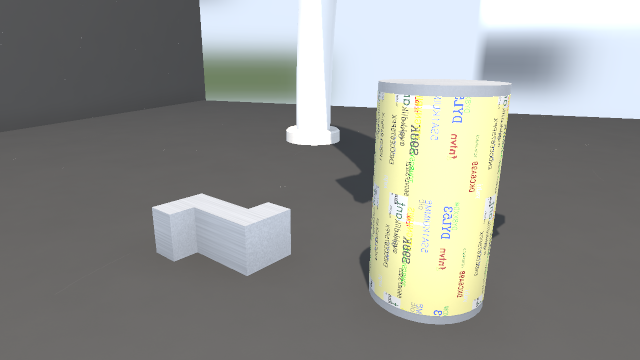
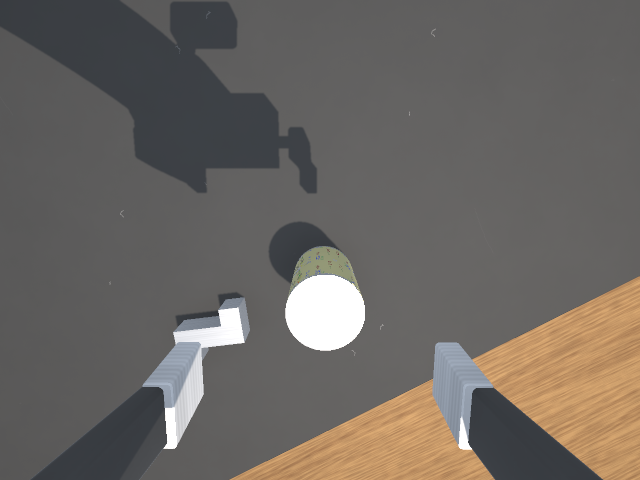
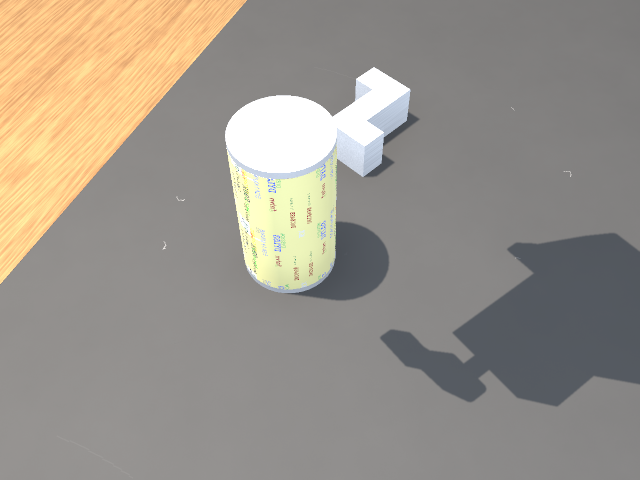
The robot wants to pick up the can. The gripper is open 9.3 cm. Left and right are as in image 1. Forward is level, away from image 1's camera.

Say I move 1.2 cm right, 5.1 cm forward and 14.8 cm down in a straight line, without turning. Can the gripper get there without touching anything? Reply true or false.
true
